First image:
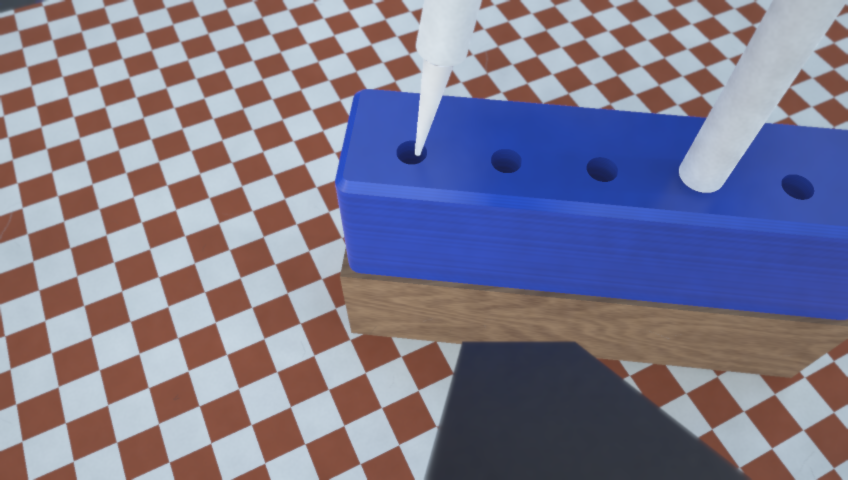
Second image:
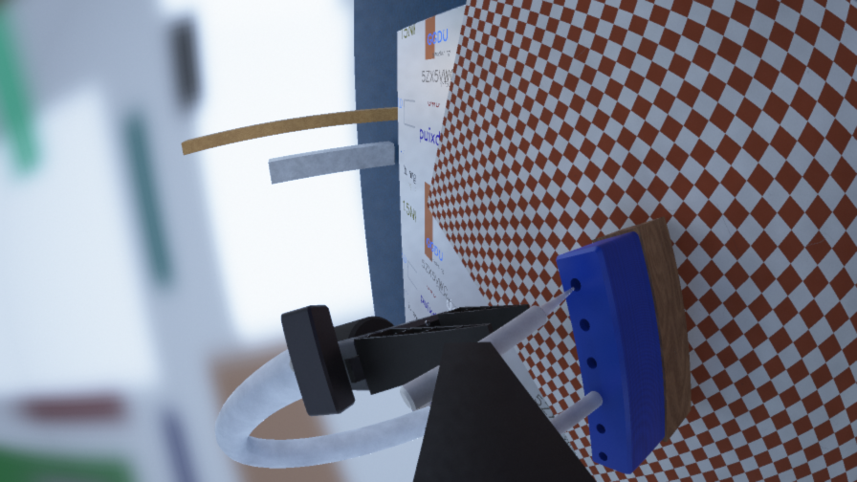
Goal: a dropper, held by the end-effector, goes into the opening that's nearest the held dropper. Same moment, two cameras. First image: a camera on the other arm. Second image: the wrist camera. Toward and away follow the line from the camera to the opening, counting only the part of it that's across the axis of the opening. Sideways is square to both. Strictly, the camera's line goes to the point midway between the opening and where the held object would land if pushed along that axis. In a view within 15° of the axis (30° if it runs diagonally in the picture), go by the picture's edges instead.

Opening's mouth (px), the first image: (411, 152)
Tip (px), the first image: (417, 153)
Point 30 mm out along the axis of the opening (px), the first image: (411, 29)
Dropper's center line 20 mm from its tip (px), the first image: (436, 72)
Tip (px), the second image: (573, 288)
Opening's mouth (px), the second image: (575, 284)
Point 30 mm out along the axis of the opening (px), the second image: (524, 307)
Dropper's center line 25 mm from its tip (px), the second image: (537, 315)
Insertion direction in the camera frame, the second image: [0.91, -0.20, 0.37]
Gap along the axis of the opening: 0.9 mm
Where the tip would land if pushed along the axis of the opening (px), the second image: (574, 287)
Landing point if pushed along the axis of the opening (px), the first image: (417, 156)

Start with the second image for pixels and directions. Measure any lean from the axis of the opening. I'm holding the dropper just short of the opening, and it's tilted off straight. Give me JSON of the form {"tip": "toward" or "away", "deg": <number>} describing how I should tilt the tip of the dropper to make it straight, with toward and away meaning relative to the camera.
{"tip": "toward", "deg": 3}

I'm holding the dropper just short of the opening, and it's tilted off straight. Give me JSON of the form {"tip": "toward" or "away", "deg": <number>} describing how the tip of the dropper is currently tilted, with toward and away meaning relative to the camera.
{"tip": "away", "deg": 3}

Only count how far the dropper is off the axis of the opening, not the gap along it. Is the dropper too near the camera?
No

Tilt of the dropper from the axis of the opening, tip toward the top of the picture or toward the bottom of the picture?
Up

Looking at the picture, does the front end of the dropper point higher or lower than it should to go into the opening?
higher

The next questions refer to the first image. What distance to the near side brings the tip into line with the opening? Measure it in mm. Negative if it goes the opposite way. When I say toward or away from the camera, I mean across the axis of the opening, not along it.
-1.0

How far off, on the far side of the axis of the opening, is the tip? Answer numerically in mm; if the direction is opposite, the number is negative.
-1.0
